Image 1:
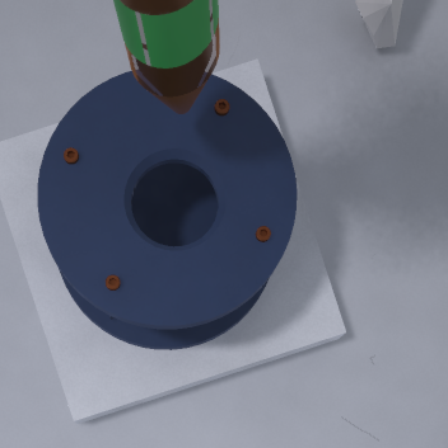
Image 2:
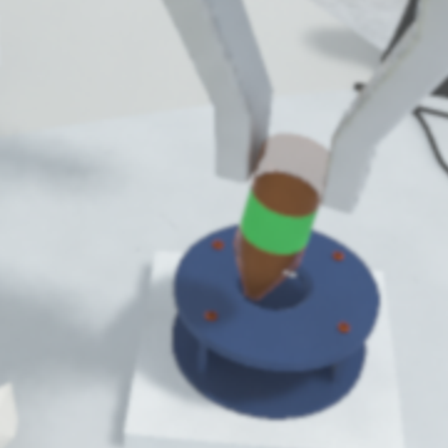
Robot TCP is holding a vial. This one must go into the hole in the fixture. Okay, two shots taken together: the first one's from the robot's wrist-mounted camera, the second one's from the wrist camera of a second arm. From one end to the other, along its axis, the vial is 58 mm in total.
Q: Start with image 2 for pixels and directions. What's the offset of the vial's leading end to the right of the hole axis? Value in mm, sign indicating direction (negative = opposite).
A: -6.2

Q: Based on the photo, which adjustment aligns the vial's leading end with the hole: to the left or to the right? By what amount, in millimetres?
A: Right, 6.2 mm

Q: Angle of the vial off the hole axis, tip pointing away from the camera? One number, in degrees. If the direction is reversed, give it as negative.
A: 2

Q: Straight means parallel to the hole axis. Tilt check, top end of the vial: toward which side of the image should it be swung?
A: Left

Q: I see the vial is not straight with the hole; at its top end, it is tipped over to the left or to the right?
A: It is tipped to the right.

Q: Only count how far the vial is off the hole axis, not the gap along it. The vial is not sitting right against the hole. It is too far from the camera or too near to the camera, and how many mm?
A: Too near to the camera, by 19.4 mm.
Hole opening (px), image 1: (175, 199)
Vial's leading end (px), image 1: (181, 104)
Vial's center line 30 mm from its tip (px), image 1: (168, 14)
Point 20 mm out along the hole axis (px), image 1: (177, 160)
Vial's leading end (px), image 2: (253, 294)
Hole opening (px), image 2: (273, 282)
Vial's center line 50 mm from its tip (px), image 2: (291, 176)
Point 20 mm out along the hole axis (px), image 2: (279, 238)
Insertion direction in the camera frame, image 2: [-0.03, 0.71, 0.70]
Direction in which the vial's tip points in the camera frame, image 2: [-0.16, 0.67, 0.73]
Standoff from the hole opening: 10.6 mm
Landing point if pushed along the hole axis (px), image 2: (250, 317)
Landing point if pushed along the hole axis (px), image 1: (180, 128)
